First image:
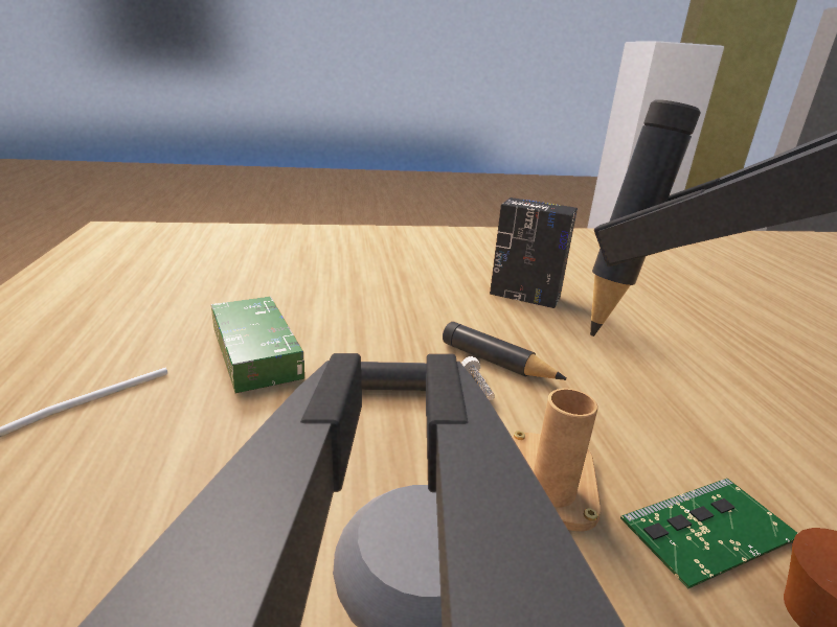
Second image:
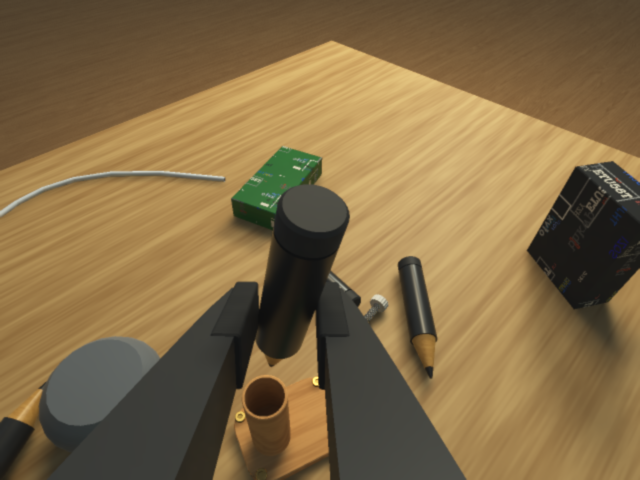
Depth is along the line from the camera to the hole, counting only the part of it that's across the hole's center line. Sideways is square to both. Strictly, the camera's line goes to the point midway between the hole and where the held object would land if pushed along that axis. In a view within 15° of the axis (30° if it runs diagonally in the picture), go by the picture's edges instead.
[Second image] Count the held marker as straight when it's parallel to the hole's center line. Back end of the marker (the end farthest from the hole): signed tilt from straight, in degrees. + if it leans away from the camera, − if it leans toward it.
-6°

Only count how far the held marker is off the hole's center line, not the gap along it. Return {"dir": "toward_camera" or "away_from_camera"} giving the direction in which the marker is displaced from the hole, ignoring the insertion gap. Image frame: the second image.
{"dir": "toward_camera"}

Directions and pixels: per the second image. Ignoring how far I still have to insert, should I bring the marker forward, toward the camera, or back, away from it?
I should bring it back.

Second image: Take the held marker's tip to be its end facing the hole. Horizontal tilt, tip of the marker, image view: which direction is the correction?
Right

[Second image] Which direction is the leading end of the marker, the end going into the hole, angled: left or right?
left

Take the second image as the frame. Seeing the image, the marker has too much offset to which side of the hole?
The right

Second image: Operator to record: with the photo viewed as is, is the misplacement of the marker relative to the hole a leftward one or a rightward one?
Rightward
